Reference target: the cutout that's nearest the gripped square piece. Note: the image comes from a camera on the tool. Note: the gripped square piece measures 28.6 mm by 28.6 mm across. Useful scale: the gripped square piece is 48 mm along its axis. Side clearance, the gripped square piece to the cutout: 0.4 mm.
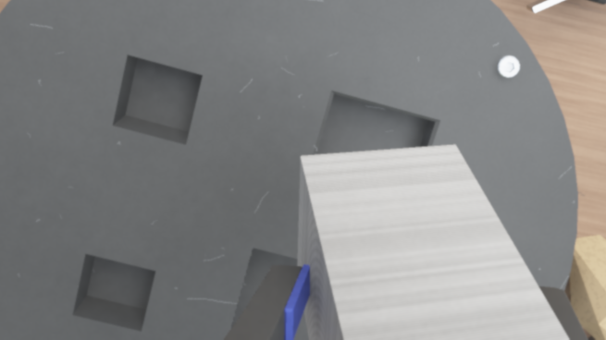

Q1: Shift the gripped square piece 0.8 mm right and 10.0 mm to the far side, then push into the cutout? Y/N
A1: No. Swing the gripped square piece's tail end 9° left and 19° to the near side, pivoting on its tip. Roll it 14° clockwise, as seen from its tail end. Then make that move, and push it straight in.
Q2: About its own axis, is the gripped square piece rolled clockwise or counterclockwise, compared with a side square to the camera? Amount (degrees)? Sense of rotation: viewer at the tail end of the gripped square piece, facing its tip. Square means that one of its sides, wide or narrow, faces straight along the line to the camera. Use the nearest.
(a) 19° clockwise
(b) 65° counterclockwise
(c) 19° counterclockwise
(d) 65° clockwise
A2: a
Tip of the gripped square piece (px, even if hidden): (372, 207)
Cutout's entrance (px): (370, 157)
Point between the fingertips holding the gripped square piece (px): (414, 287)
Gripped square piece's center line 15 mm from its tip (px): (392, 264)
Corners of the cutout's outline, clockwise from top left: (333, 94), (436, 122), (405, 217), (305, 191)
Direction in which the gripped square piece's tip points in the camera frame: [-0.21, -0.51, 0.83]
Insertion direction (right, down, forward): [-0.02, -0.23, 0.97]
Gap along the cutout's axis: 57.4 mm
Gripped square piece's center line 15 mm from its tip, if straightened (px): (375, 242)
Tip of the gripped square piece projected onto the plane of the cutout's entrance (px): (363, 123)
